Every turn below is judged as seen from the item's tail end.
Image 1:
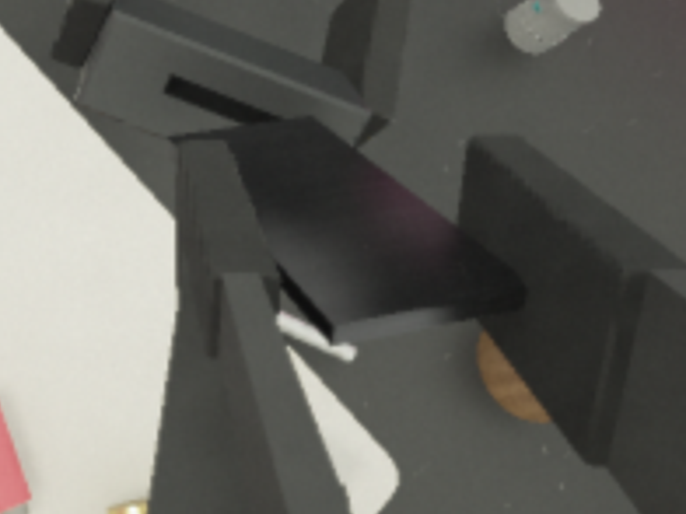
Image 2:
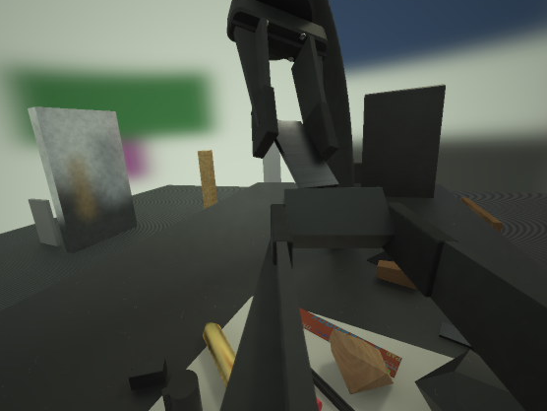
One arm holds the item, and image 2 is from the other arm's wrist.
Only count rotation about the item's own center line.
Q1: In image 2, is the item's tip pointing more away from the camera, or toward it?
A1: toward

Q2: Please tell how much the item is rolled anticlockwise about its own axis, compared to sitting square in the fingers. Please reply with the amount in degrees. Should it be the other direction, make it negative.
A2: -1

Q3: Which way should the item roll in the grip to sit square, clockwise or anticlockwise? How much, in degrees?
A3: anticlockwise, 1°
